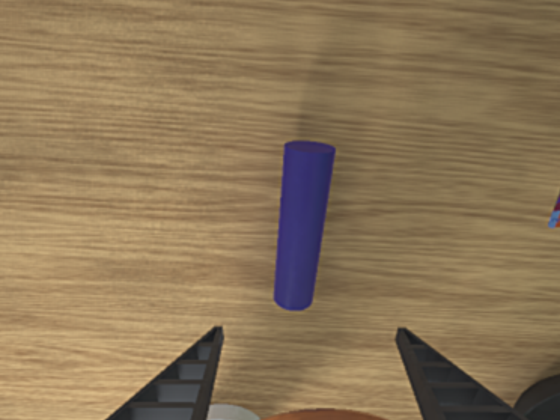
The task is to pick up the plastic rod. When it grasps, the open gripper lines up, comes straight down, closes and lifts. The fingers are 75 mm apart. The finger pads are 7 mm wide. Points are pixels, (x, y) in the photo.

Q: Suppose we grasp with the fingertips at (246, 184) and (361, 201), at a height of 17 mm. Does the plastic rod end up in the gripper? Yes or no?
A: Yes
